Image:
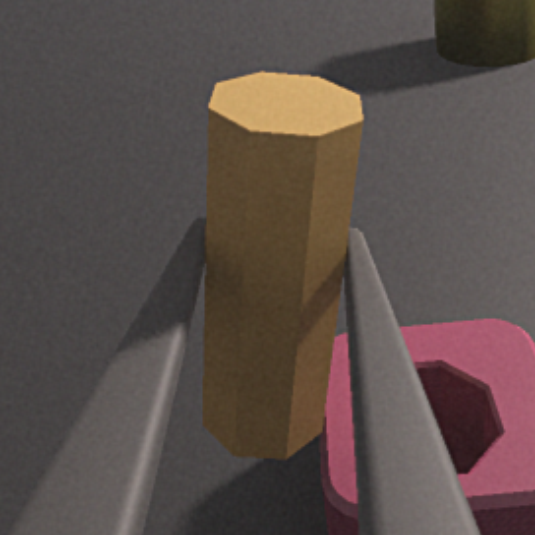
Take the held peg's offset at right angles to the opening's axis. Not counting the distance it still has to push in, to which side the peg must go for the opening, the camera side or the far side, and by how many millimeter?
To the camera side, 3.3 mm.

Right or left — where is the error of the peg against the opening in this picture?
Left

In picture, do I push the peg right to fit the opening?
Yes

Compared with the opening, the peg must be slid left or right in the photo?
Right

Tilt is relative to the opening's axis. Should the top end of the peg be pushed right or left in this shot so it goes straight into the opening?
Left.
